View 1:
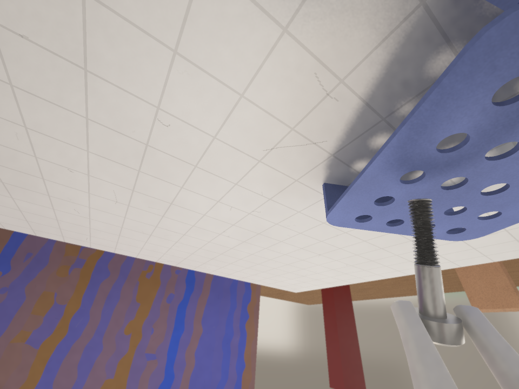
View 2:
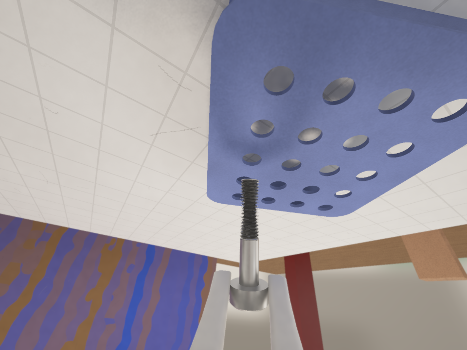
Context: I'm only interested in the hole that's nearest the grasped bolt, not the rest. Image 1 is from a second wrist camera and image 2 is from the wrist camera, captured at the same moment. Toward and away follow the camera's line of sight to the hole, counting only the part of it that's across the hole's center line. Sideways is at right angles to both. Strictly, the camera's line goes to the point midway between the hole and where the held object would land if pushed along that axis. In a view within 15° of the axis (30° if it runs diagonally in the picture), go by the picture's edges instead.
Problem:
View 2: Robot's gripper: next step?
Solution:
Tilt the grasped bolt's rear end 24° toward the viewer, pivoting on its tip. Move the grasped bolt 0.6 mm to the right. Then push it straight in.
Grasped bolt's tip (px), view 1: (419, 199)
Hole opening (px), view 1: (412, 177)
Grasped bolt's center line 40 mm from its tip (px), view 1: (432, 311)
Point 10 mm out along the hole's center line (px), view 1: (421, 197)
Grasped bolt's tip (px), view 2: (249, 179)
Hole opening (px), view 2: (251, 159)
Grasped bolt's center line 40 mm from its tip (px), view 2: (248, 280)
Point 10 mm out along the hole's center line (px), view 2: (251, 177)
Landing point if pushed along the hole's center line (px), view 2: (250, 160)
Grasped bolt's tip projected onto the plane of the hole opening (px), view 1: (410, 178)
